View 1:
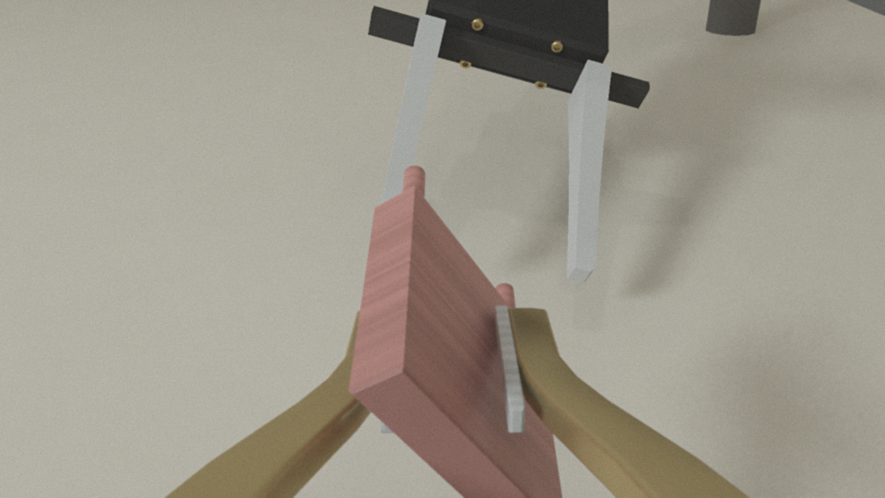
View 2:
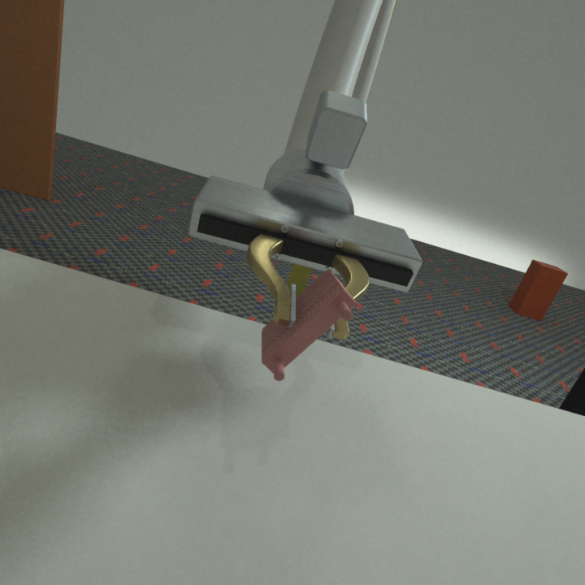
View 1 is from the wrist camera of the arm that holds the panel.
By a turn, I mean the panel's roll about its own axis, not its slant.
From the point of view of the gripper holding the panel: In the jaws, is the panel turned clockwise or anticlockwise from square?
Anticlockwise
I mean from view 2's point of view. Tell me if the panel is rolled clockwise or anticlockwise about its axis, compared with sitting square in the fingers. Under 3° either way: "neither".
Clockwise
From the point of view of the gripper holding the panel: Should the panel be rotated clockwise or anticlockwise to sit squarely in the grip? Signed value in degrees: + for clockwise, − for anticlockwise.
+32
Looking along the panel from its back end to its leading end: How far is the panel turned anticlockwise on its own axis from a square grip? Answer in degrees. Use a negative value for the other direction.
+32
